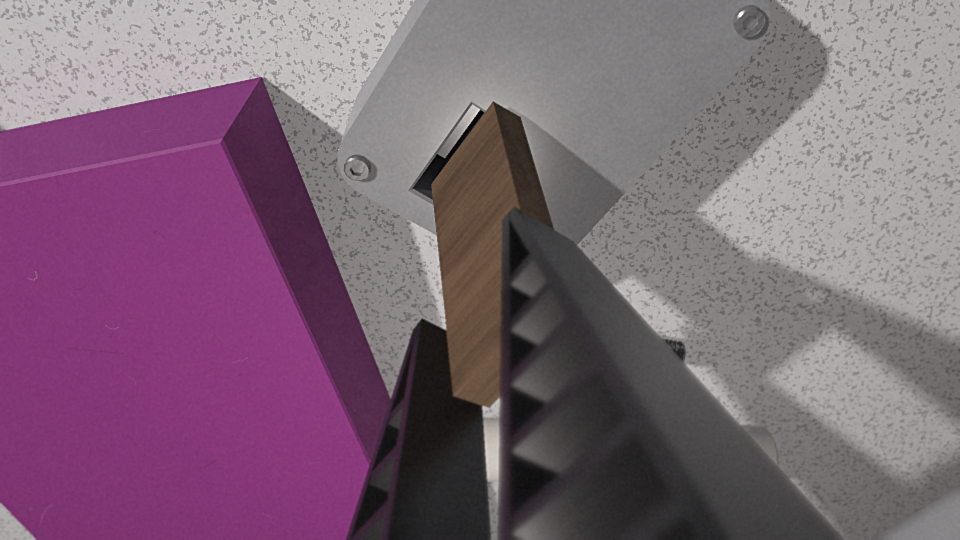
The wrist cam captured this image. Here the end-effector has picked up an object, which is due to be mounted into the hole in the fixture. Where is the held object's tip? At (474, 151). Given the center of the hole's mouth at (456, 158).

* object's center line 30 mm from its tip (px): (492, 245)
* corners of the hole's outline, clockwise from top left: (472, 105), (502, 125), (441, 206), (412, 189)
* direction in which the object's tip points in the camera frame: [-0.11, -0.66, 0.74]
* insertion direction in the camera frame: [0.00, -0.59, 0.81]
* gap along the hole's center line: 2.6 mm
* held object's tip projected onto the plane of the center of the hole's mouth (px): (474, 145)
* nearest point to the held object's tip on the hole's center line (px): (455, 164)
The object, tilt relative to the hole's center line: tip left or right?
left
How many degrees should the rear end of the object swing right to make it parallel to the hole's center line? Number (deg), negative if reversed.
-6
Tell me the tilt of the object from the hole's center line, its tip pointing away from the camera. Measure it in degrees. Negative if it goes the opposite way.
-5
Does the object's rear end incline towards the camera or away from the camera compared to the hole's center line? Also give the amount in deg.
away, 5°
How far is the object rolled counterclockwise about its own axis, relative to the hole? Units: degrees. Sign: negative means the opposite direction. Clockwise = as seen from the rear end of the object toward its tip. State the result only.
0
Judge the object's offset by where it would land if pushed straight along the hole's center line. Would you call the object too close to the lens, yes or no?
Yes
